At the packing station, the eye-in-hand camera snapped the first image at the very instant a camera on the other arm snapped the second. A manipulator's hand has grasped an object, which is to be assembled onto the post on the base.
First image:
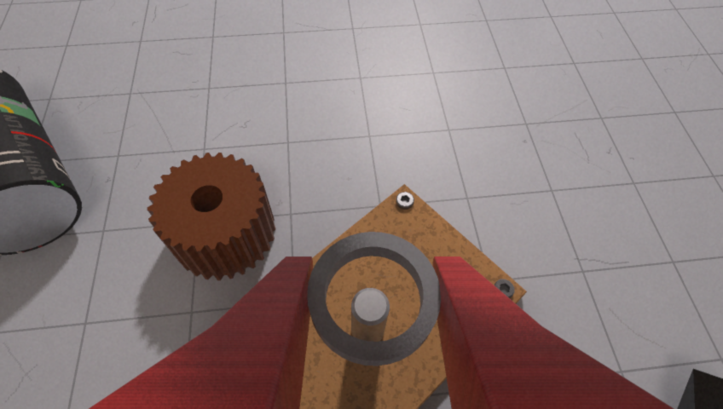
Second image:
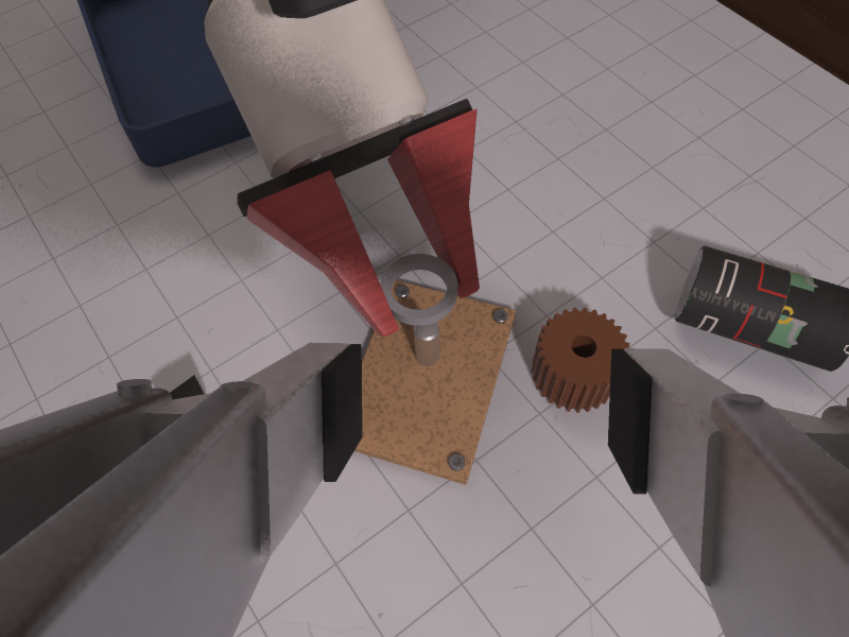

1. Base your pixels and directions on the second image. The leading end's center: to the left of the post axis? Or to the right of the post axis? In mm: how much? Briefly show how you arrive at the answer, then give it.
Leading end at (419, 293), post at (426, 328)
Gap along the axis ≈ 18.5 mm
Pushed straight on, it lands at (420, 318)
Its miss has a component of 5.4 px to the left
Scale that way ≈ 2.61 px/mm
Offset = 5.4 / 2.61 = 2.1 mm
Answer: Left, 2.1 mm
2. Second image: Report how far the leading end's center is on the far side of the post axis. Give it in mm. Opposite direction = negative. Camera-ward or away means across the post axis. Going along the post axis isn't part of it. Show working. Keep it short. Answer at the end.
The second image: leading end at (419, 293), post at (426, 328)
The first image: leading end at (373, 299), post at (370, 305)
Let g be the gap along the axis, d the offset away from the second image's camera, and s the offset to the right in the second image
s ≈ -2.1 mm
In the second image it looks 12.8 mm out along the axis: 0.49 g + 0.87 d + 0.01 s = 12.8
In the first image it looks 1.3 mm out along the axis: 0.31 g - 0.89 d + 0.34 s = 1.3
Solving: g = 18.6 mm, d = 4.2 mm
Answer: 4.2
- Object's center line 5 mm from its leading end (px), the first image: (374, 291)
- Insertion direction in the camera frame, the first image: [-0.02, 0.51, 0.86]
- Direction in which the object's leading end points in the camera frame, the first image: [-0.02, 0.52, 0.86]
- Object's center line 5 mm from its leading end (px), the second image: (419, 285)
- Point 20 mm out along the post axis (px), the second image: (425, 300)
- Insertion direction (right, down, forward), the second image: [0.03, 0.51, 0.86]
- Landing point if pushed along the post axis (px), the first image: (370, 323)
